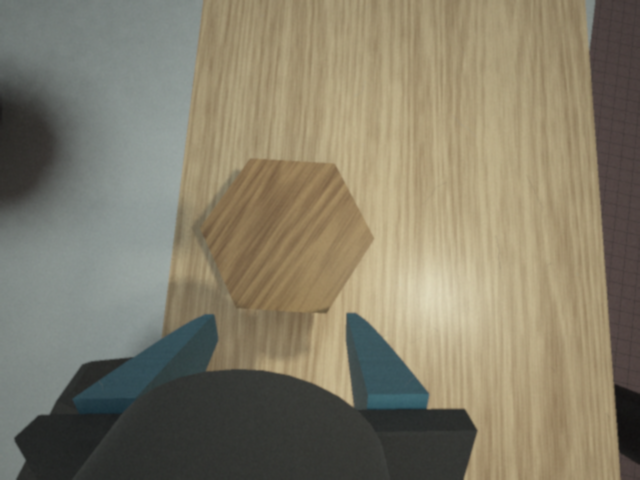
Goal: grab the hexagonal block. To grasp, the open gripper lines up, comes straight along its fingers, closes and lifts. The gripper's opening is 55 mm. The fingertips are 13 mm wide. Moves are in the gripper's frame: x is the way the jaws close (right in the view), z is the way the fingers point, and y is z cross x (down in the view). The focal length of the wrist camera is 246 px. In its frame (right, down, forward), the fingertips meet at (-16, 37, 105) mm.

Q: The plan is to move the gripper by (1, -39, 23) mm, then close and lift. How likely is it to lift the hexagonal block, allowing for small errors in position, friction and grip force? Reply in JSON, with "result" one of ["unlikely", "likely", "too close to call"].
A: {"result": "unlikely"}

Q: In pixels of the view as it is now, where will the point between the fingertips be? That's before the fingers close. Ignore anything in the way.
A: (285, 224)
